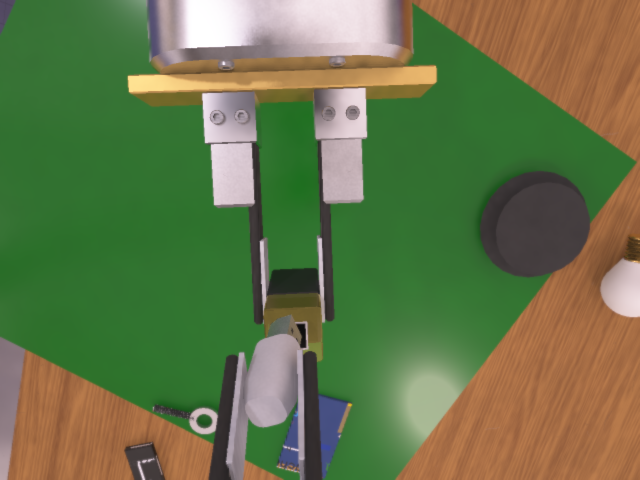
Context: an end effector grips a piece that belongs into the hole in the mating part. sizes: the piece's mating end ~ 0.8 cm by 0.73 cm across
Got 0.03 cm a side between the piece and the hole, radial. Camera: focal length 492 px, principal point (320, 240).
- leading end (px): (285, 328)
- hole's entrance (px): (293, 336)
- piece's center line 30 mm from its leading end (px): (269, 396)
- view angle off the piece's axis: 34°
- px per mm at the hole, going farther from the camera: 2.9
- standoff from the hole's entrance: 9.8 mm
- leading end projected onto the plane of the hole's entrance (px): (286, 315)
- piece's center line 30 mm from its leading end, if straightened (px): (280, 380)

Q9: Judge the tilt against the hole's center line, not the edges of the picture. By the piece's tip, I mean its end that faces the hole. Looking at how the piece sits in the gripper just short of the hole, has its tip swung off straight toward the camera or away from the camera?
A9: Its tip has swung 9° toward the camera.

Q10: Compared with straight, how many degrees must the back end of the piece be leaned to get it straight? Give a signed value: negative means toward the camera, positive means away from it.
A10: -9°

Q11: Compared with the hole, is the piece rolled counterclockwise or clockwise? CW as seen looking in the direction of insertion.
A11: counterclockwise

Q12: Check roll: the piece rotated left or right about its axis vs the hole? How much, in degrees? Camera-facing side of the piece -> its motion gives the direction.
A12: left, 19°

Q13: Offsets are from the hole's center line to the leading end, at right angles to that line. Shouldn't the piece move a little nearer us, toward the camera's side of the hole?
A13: No

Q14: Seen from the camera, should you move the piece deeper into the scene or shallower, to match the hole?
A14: Deeper

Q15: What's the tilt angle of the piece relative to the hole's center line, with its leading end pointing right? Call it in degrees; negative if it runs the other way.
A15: +5

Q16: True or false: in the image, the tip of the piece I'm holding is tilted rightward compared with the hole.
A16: True
